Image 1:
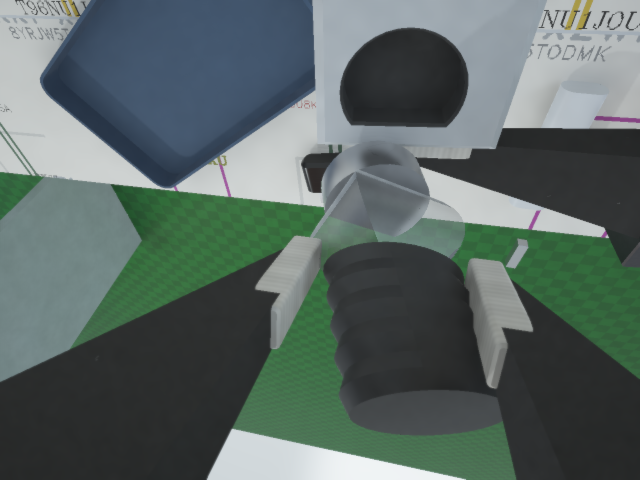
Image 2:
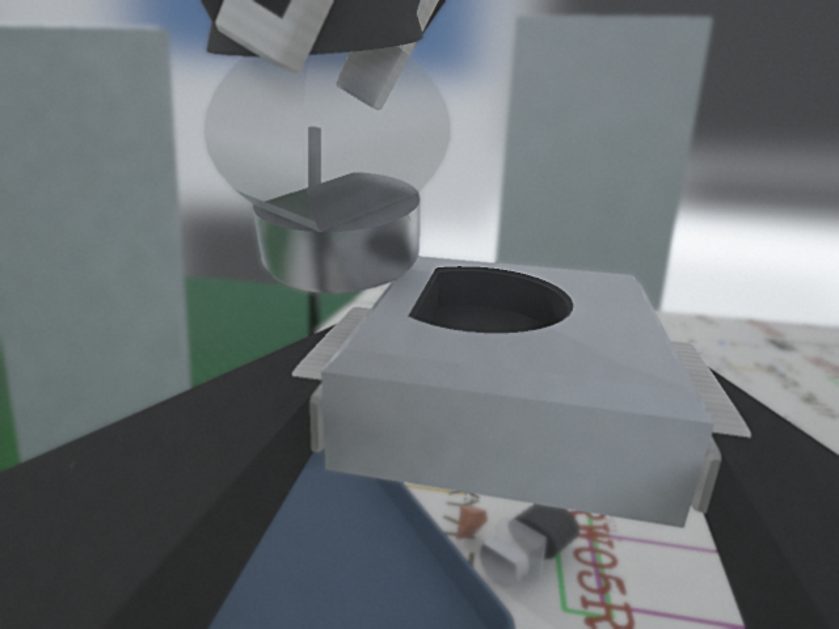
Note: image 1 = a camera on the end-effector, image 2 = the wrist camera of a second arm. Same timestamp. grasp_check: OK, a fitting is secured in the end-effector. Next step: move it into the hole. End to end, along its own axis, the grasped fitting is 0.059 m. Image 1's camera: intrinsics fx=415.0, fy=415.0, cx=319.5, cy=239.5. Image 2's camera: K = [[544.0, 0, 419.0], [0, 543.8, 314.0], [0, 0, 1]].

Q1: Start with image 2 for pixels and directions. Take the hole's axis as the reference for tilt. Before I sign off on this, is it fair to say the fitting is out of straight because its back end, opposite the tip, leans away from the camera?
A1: No

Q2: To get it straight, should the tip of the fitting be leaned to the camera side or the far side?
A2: Lean it 10° to the camera side.

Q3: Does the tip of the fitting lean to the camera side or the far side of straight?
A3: It leans to the far side, by 10°.

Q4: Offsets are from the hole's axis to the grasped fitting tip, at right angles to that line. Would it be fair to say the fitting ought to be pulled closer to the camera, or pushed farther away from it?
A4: pulled

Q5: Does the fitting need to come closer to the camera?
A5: Yes.

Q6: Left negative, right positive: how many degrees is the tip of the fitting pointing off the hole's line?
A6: 2°

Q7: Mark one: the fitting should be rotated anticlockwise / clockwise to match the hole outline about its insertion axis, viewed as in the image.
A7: anticlockwise

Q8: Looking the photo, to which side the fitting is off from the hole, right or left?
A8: Left
